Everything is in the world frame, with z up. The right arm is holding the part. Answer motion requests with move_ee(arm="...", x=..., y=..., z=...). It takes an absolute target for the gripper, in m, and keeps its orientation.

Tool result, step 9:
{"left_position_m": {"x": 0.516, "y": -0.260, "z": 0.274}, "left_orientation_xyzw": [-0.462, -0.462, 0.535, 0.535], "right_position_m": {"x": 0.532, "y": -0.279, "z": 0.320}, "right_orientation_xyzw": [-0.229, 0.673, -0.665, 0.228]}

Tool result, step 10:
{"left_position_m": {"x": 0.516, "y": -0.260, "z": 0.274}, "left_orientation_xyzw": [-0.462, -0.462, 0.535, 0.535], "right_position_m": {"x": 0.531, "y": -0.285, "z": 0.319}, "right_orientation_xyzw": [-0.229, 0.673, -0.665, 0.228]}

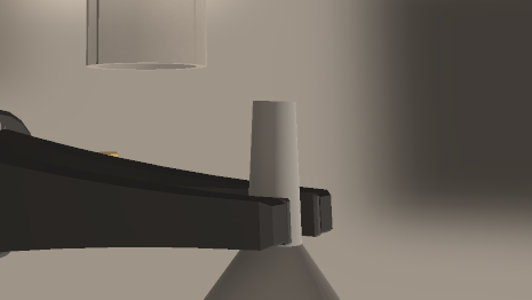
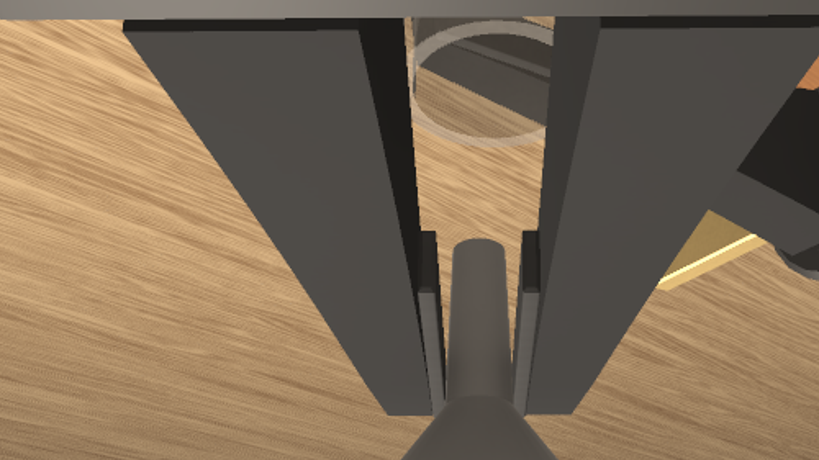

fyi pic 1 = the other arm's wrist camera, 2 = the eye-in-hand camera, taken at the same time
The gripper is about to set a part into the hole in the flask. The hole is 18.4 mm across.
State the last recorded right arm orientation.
[-0.229, 0.673, -0.665, 0.228]
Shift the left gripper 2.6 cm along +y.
move_ee(arm="left", x=0.516, y=-0.234, z=0.274)
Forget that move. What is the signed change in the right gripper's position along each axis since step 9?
{"x": -0.001, "y": -0.006, "z": -0.001}
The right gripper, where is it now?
{"x": 0.531, "y": -0.285, "z": 0.319}
